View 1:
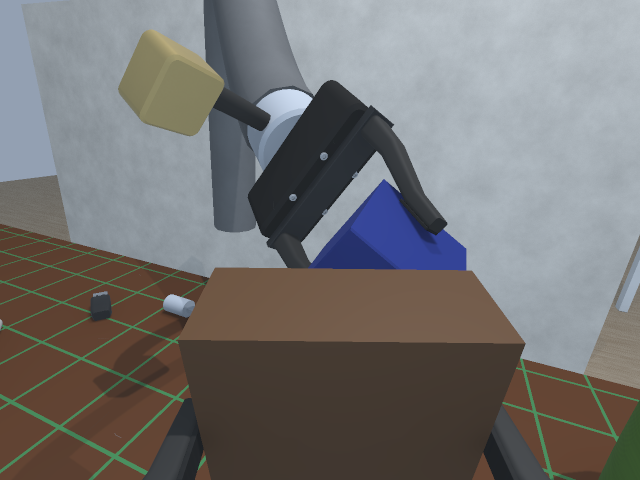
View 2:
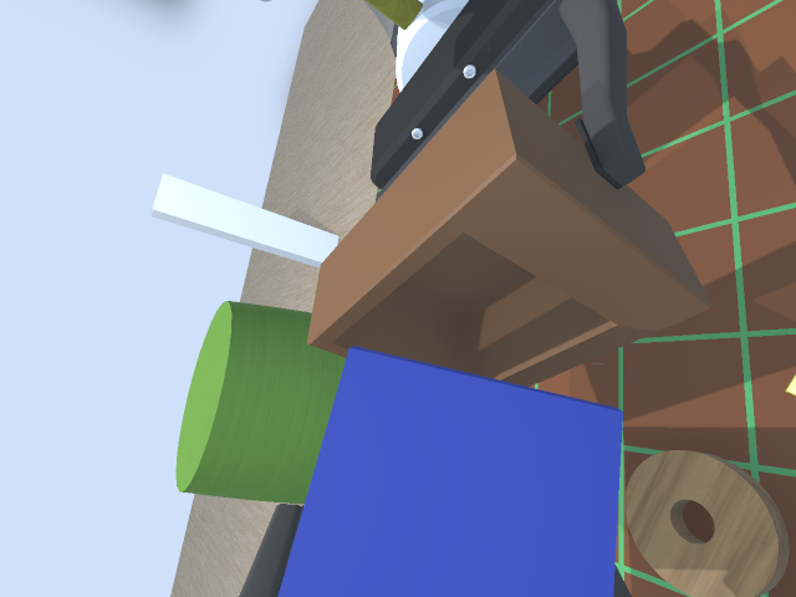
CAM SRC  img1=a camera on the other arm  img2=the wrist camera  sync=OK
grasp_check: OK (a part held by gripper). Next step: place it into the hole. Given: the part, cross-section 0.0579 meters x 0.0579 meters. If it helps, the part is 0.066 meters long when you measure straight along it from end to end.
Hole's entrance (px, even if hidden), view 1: [357, 346]
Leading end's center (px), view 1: [362, 316]
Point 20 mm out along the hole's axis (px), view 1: [353, 312]
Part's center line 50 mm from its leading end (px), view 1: [384, 259]
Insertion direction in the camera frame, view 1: [0.00, 0.46, -0.89]
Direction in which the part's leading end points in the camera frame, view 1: [-0.35, 0.43, -0.83]
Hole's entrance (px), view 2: [467, 334]
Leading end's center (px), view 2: [463, 394]
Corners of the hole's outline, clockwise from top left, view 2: [331, 343], [463, 232], [617, 325], [470, 394]
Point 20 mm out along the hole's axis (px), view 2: [473, 398]
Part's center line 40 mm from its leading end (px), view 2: [433, 557]
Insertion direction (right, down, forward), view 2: [0.02, -0.80, 0.60]
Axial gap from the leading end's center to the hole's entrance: 17.6 mm
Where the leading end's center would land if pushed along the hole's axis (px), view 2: [459, 339]
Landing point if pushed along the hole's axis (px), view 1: [367, 346]
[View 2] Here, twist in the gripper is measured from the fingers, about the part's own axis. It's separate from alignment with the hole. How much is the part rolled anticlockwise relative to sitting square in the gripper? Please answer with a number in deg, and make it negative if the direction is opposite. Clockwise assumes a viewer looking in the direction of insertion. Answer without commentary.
0
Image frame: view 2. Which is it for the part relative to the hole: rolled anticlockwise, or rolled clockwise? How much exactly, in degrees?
Anticlockwise, 34 degrees
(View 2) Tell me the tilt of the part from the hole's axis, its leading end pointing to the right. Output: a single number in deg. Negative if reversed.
+15
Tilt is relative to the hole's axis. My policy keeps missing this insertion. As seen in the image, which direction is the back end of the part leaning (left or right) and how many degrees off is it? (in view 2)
Left, 15 degrees
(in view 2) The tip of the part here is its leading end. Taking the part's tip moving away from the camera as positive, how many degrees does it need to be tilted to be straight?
14°
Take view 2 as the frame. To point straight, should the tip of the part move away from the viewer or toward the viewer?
away
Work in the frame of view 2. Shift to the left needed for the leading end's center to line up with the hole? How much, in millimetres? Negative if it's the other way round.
-2.5
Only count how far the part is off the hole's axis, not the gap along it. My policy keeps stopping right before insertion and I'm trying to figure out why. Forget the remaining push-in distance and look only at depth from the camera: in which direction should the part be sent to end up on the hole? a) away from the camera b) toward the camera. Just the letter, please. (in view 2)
b
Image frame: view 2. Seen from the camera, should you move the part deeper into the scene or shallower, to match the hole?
Shallower
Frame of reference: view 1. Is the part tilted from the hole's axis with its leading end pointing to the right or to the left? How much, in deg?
Left, 20 degrees
